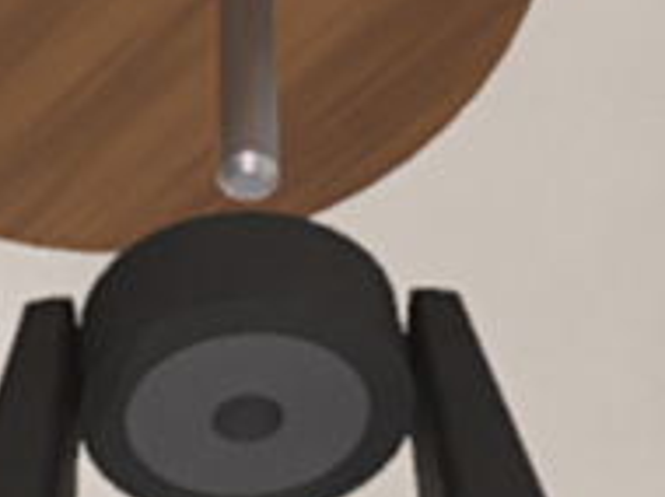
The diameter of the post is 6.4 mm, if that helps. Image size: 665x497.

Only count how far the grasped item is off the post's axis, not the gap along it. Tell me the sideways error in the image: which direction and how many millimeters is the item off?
Left, 1.1 mm
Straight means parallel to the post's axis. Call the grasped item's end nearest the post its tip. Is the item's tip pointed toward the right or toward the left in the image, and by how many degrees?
Toward the left, 4°
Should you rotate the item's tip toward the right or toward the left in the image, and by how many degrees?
Toward the right, 4°
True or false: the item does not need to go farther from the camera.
True
